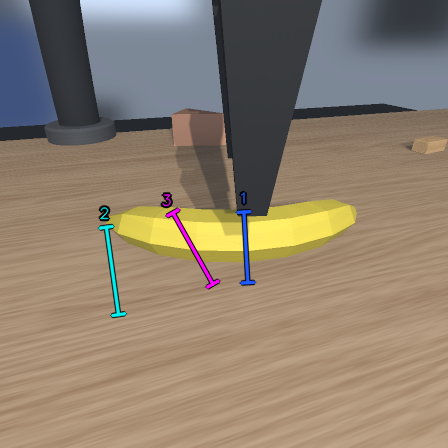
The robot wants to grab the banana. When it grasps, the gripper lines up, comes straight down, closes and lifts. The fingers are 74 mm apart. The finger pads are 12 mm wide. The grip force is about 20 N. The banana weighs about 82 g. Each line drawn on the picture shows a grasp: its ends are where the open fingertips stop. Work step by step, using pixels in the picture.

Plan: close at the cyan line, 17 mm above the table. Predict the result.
Open fingertips: (106, 227) and (118, 314)
Way in: clear.
Between the pads: nothing. They close 5 mm to the side of it.
Answer: The fingers miss it, and close on air.
